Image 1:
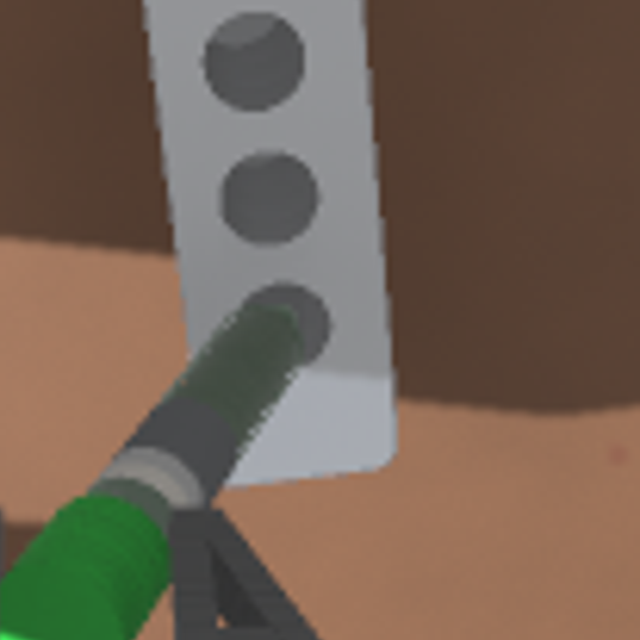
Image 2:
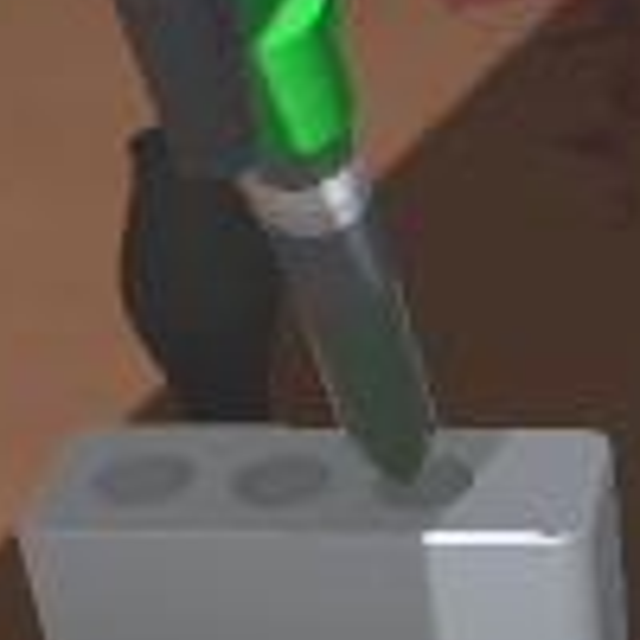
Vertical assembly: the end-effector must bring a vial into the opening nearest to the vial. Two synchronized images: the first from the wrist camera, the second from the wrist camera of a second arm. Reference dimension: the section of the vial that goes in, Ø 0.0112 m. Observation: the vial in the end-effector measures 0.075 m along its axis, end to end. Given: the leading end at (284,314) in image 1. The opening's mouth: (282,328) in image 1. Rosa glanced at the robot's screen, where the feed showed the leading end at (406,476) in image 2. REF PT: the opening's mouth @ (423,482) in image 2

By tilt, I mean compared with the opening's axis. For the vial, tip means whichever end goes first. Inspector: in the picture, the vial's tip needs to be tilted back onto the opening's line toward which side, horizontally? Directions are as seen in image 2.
Left

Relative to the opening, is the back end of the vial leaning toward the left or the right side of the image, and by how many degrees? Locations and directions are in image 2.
Toward the left side, 6.0 degrees

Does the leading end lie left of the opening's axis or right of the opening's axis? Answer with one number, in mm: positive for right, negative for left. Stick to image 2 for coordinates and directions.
-1.9

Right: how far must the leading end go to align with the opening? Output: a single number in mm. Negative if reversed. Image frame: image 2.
1.9

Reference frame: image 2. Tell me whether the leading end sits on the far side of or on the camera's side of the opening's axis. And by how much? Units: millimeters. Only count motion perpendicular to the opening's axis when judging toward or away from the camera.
Far side, 0.8 mm

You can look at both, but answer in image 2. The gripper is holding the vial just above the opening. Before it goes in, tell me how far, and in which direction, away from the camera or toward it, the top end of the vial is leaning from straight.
20.9 degrees, toward the camera

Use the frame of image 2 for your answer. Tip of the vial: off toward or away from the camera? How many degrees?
Away, 20.9°
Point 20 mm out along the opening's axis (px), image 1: (298,393)
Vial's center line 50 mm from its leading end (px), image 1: (147,501)
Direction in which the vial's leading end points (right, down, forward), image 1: [0.36, -0.40, 0.85]
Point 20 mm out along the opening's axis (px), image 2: (403,337)
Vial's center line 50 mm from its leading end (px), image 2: (313,187)
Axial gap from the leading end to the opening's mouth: 0.7 mm
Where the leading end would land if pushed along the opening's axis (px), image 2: (407,480)
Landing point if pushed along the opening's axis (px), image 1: (283,313)

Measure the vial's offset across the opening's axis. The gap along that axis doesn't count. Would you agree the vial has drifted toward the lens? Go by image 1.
Yes

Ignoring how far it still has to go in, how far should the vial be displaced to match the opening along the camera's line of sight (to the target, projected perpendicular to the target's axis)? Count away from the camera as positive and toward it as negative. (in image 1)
+2.0 mm
